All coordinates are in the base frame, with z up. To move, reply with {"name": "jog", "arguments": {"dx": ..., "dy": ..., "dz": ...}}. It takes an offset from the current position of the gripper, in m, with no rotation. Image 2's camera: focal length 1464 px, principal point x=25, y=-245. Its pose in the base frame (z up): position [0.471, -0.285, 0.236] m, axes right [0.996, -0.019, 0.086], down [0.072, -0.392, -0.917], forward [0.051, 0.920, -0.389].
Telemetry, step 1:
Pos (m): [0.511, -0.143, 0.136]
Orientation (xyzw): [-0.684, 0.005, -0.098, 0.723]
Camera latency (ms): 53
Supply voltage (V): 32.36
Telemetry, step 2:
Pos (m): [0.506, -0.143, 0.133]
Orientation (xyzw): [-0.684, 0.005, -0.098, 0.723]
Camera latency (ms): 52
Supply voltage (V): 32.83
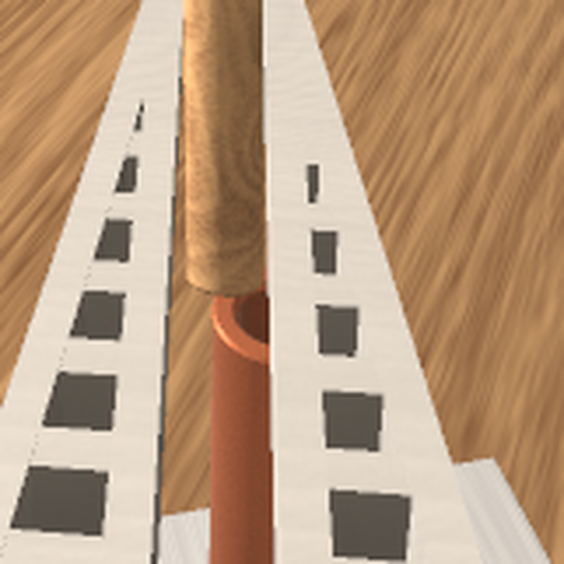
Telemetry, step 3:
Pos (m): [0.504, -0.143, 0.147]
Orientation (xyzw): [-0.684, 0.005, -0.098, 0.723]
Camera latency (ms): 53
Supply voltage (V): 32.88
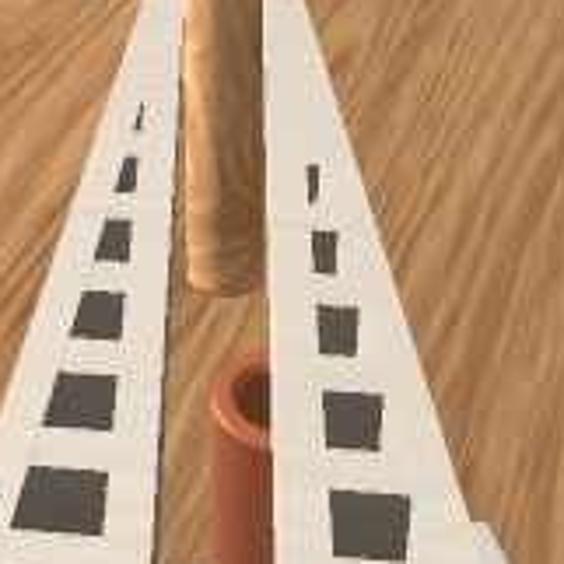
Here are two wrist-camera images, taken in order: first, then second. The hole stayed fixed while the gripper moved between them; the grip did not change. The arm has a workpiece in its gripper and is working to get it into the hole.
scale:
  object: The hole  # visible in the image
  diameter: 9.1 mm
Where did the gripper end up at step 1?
[0.511, -0.143, 0.136]
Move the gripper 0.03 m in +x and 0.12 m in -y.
{"name": "jog", "arguments": {"dx": 0.030, "dy": -0.120, "dz": 0.000}}
